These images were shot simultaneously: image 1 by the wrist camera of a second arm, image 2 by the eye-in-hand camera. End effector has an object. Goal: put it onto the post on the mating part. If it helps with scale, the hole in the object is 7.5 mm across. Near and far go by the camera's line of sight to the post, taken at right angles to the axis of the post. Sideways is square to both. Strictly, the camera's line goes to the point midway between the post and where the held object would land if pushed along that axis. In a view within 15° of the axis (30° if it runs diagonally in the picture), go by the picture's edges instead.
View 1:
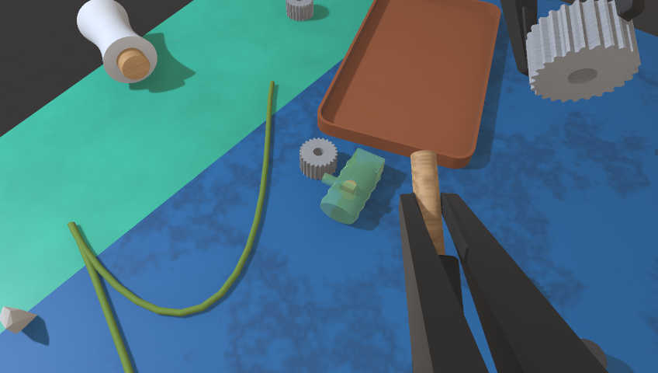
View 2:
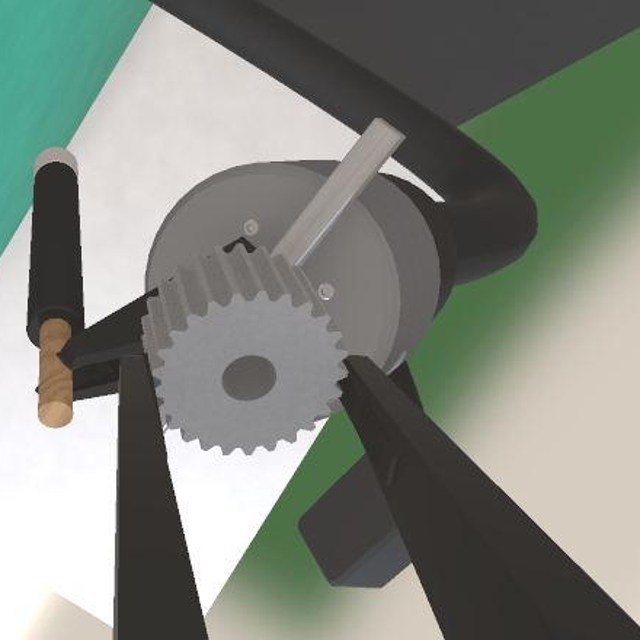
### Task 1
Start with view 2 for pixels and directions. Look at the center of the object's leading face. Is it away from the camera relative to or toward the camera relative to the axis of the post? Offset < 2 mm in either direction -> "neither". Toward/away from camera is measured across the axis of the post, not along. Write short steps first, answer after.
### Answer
View 2: leading end at (229, 324), post at (55, 415)
View 1: leading end at (582, 76), post at (423, 154)
Let g be the gap along the axis, d the offset away from view 2's camera, and s the offset to the right in view 2
s ≈ 31.6 mm
In view 2 it looks -13.9 mm out along the axis: 0.66 g + 0.74 d - 0.11 s = -13.9
In view 1 it looks 17.7 mm out along the axis: 0.93 g + 0.27 d + 0.24 s = 17.7
Solving: g = 20.2 mm, d = -32.1 mm
Answer: toward

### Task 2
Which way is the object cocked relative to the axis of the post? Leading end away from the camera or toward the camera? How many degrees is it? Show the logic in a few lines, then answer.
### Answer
Leading end at (229, 324)
10 mm back along its center line: (241, 358)
If it were straight, that would be at (240, 364)
The difference has a component of 5.6 px toward the camera
At about 5.47 px/mm, that's 5.6 / 5.47 = 1.0 mm
Its rear end leans asin(1.0 / 10) = 6° that way, so its leading end points away from the camera
Answer: away, 6 degrees

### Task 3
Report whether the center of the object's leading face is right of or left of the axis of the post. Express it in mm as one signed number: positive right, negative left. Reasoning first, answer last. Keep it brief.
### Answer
Leading end at (229, 324), post at (55, 415)
Gap along the axis ≈ 20.3 mm
Pushed straight on, it lands at (209, 256)
Its miss has a component of 170.0 px right
Scale that way ≈ 5.38 px/mm
Offset = 170.0 / 5.38 = 31.6 mm
Answer: 31.6

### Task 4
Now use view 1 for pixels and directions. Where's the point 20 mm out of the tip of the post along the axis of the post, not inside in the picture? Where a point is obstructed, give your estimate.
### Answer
(418, 91)

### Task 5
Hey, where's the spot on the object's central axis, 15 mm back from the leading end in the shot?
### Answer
(576, 32)

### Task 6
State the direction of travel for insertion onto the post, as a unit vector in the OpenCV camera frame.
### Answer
[0.01, 0.95, -0.30]

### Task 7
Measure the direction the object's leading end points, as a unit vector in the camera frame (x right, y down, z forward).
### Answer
[-0.08, 0.93, -0.35]

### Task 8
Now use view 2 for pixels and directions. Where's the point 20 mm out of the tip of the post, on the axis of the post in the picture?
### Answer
(55, 488)

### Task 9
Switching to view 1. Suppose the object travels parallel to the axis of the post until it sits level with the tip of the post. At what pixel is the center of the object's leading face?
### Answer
(596, 143)

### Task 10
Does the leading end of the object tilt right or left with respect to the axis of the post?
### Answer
left

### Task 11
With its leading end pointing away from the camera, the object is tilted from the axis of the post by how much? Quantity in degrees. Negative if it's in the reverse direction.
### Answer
-5

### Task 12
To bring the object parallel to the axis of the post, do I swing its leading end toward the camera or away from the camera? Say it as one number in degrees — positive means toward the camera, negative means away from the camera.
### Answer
-5
